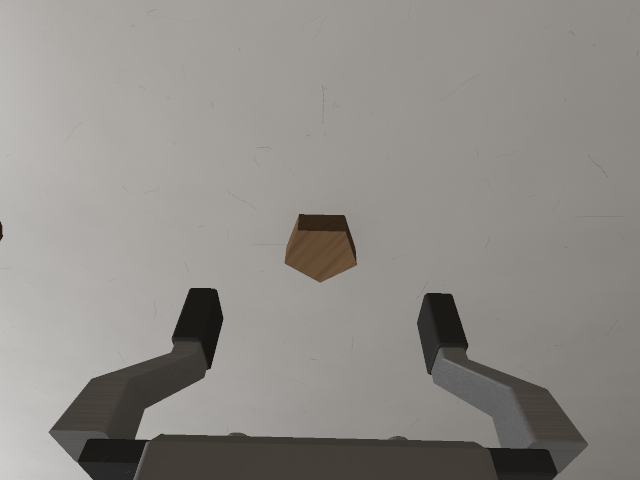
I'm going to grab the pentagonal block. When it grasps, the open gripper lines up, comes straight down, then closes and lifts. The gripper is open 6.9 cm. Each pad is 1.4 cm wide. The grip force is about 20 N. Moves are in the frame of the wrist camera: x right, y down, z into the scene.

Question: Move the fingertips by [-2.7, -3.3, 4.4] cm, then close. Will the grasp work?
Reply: No

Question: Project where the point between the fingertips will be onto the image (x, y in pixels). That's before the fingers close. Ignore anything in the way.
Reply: [261, 217]

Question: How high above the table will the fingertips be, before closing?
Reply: 0.6 cm

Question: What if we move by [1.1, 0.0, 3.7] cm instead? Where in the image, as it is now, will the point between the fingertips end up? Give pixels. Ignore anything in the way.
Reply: [345, 292]

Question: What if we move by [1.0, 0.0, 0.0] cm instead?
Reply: [349, 306]

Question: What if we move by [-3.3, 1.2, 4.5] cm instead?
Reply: [249, 316]

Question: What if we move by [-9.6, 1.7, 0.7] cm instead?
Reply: [56, 350]

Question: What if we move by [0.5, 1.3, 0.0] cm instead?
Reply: [334, 343]

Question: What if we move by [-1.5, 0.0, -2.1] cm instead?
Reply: [269, 318]

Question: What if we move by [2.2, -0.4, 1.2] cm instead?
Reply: [378, 289]

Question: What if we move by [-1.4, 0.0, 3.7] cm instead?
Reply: [289, 292]
